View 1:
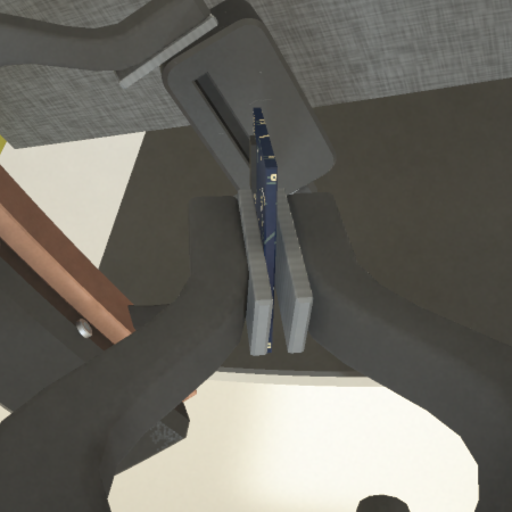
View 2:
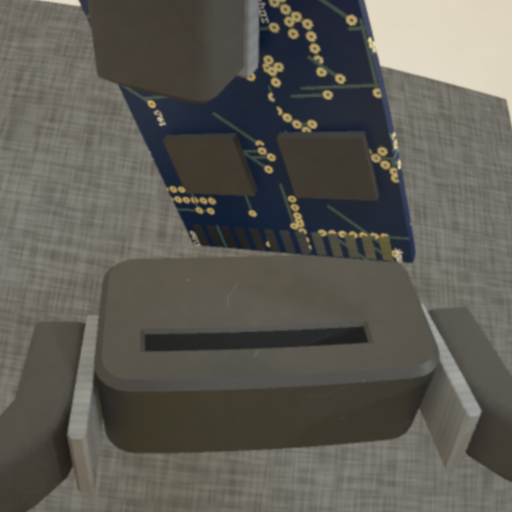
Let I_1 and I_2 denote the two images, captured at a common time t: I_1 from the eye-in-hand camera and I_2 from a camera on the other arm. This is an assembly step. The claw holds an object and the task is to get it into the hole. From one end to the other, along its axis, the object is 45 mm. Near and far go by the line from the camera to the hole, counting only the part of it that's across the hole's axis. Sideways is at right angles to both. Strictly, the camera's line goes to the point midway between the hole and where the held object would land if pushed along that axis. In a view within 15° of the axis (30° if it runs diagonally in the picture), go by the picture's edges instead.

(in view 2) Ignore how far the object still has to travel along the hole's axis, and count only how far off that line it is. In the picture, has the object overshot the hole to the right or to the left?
It has overshot to the right.

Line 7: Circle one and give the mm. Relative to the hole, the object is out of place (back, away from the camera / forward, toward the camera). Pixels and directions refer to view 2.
Back, away from the camera, 1 mm

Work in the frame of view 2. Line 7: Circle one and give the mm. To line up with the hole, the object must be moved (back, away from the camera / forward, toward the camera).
Forward, toward the camera, 1 mm

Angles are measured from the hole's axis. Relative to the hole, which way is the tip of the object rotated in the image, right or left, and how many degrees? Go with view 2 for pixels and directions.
Right, 19 degrees

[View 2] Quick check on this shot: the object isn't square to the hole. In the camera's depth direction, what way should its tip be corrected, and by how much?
Toward the camera, 5°

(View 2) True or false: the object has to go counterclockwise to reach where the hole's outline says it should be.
True.

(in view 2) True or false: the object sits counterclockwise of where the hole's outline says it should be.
False.
